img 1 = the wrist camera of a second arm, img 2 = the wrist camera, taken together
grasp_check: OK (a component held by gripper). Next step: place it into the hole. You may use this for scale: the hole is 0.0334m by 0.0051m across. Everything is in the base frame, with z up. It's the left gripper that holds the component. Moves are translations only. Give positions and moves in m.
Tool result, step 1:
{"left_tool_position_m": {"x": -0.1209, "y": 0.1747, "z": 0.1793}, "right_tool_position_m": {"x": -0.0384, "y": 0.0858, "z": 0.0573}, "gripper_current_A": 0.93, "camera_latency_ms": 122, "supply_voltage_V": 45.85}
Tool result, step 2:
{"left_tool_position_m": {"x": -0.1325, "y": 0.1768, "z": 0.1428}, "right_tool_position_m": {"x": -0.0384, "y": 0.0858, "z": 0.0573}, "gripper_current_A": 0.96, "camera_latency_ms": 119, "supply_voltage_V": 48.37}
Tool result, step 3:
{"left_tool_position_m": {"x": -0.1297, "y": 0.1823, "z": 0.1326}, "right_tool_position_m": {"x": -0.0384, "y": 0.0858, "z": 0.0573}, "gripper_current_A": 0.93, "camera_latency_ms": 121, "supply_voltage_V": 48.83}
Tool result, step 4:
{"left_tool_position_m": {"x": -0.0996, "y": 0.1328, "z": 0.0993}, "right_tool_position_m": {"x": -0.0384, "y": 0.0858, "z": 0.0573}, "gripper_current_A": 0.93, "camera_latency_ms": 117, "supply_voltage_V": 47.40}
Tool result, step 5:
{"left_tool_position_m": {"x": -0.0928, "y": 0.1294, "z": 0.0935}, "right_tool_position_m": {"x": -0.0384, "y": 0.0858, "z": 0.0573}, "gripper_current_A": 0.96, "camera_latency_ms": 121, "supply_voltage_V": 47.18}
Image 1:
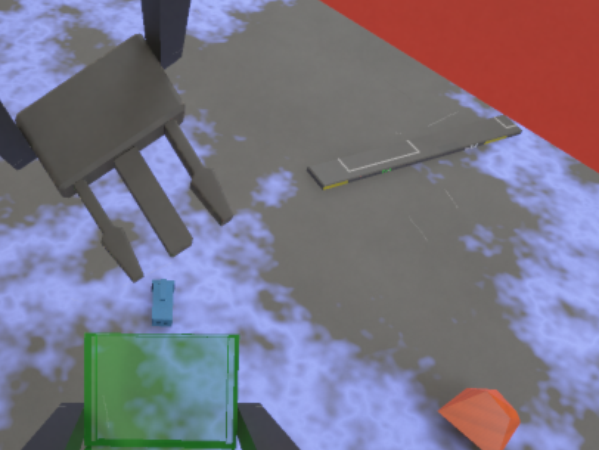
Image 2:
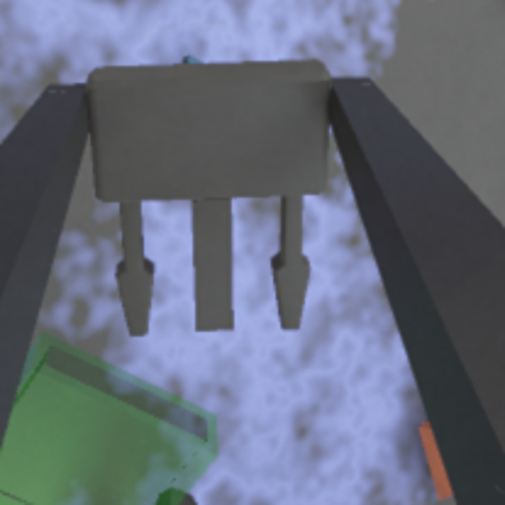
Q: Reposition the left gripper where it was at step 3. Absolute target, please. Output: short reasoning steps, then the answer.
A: Now at {"x": -0.0928, "y": 0.1294, "z": 0.0935}
Move by {"x": -0.0369, "y": 0.0529, "z": 0.0391}
x: -0.0928 - 0.0369 = -0.1297
y: 0.1294 + 0.0529 = 0.1823
z: 0.0935 + 0.0391 = 0.1326
Final answer: {"x": -0.1297, "y": 0.1823, "z": 0.1326}
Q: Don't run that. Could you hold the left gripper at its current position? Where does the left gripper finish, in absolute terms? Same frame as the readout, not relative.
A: {"x": -0.0928, "y": 0.1294, "z": 0.0935}
